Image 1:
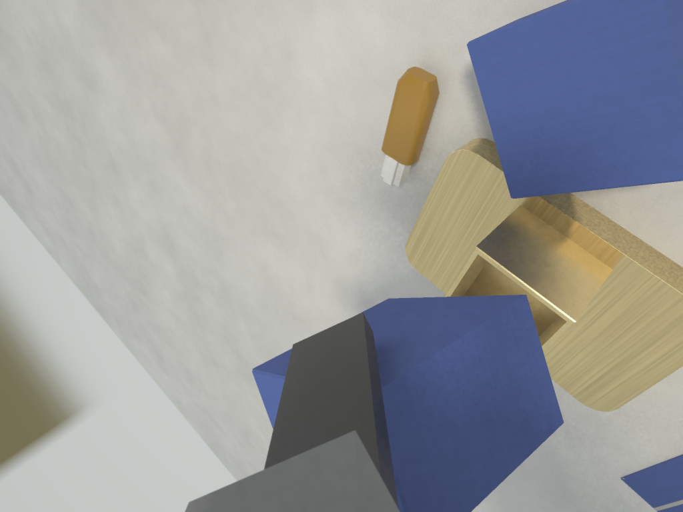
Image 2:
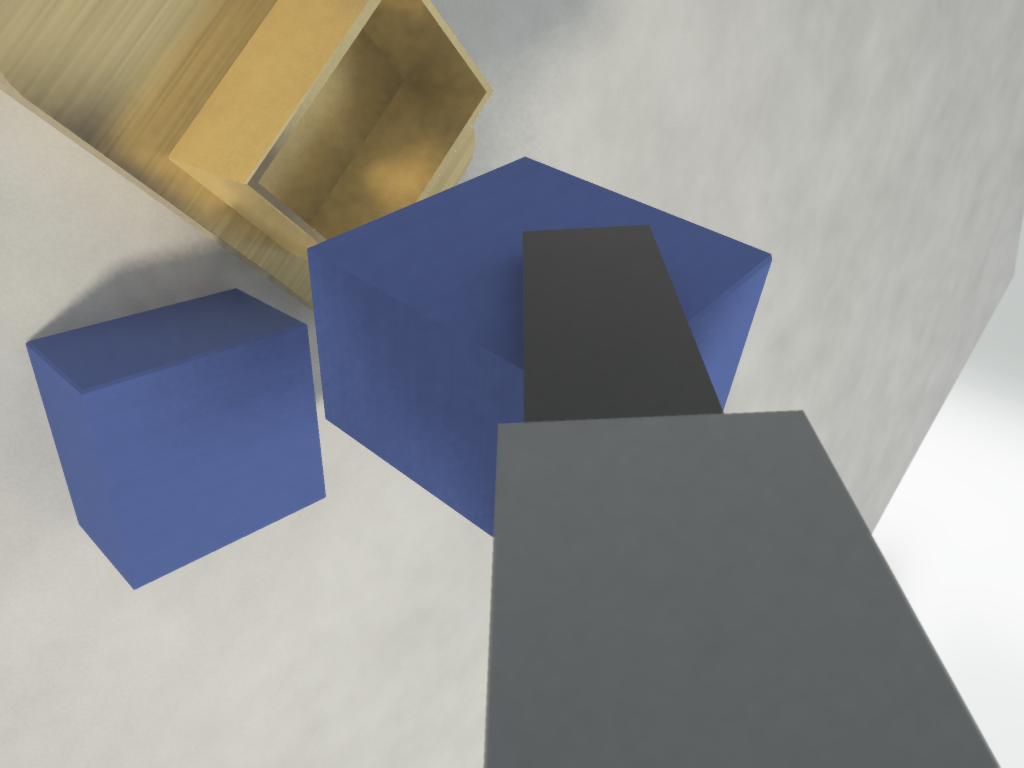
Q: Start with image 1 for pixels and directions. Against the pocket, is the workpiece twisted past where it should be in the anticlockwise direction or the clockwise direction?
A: clockwise

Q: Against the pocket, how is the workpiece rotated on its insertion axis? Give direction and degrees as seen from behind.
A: Clockwise 38°

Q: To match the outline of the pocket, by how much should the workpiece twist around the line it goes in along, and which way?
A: Anticlockwise, 38°.

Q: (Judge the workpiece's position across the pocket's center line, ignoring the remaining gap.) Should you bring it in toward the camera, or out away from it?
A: Out away from it

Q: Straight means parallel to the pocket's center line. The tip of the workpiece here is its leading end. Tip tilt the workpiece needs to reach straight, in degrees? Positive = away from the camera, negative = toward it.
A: -3°

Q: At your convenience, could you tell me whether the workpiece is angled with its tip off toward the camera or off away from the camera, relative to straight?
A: Away

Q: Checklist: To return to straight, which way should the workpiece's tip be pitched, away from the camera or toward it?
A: The tip should be pitched 3° toward the camera.

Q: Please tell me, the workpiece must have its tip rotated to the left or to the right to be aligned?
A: To the left.

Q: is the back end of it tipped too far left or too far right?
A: left
